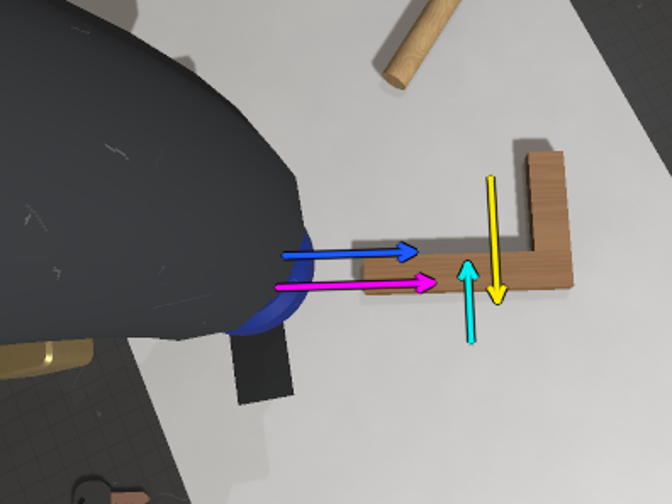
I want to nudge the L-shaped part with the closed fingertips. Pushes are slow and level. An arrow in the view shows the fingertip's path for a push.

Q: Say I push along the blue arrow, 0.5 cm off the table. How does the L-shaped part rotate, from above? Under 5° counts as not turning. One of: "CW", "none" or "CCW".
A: none
